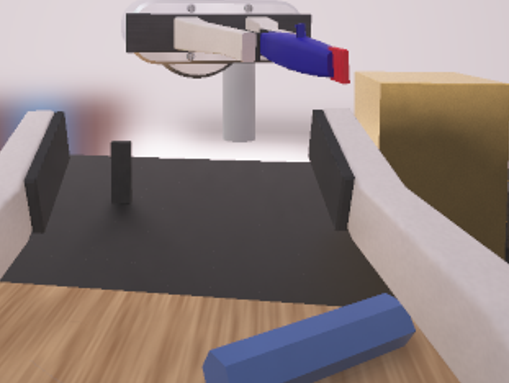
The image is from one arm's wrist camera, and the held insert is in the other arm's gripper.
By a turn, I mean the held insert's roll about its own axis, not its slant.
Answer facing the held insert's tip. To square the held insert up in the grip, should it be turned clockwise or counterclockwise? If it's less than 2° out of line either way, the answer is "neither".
clockwise

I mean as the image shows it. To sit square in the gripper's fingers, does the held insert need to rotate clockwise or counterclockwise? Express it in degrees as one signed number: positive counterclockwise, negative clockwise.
-7
